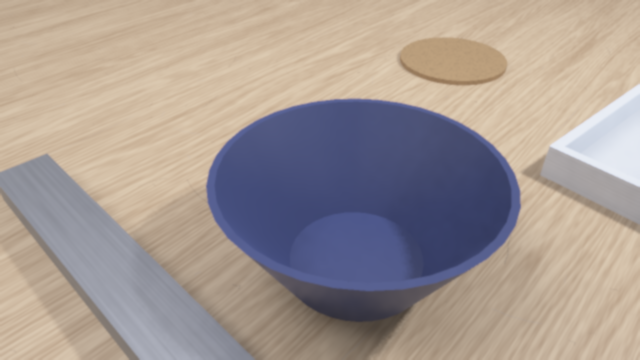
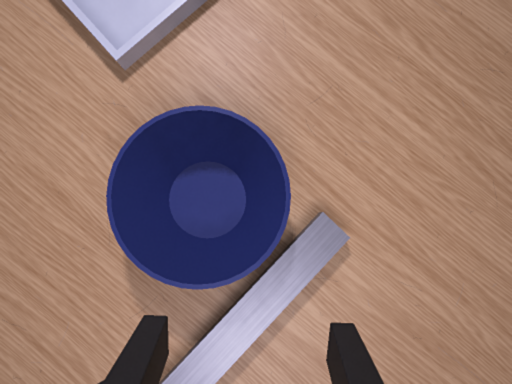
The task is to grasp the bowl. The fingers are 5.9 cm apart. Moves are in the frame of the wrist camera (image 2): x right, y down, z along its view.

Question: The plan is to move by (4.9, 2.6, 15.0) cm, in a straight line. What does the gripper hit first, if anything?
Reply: Nothing
